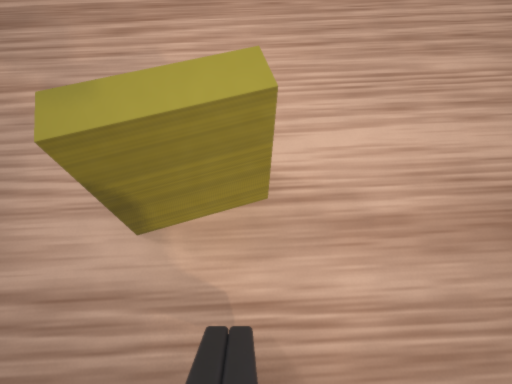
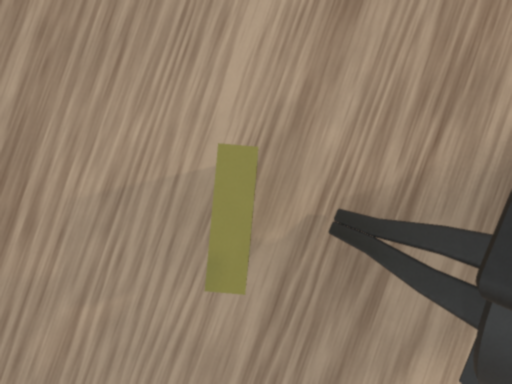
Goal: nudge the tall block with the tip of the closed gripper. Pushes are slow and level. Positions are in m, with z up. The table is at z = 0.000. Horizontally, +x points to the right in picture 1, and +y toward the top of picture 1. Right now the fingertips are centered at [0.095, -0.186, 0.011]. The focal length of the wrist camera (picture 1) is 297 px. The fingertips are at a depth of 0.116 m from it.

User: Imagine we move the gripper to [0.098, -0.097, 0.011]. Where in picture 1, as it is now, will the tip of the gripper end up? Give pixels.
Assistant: [242, 149]

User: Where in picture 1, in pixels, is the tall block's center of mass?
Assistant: [185, 160]

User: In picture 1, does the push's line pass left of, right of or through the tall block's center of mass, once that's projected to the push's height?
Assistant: Right of it

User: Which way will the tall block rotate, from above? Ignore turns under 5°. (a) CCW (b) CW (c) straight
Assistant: a

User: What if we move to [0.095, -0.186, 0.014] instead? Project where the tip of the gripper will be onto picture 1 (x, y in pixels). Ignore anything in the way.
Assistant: [228, 337]

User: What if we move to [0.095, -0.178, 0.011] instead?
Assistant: [229, 316]
